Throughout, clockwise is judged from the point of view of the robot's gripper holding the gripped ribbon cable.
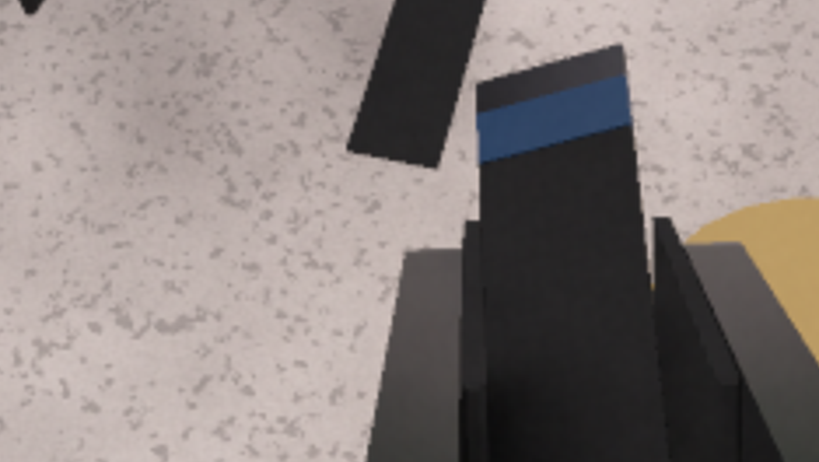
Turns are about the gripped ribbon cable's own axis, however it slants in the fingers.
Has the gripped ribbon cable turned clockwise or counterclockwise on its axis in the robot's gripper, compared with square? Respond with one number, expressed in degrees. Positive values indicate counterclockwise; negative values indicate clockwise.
18
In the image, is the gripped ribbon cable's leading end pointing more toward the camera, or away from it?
away
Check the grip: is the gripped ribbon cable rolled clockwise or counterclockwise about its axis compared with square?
counterclockwise
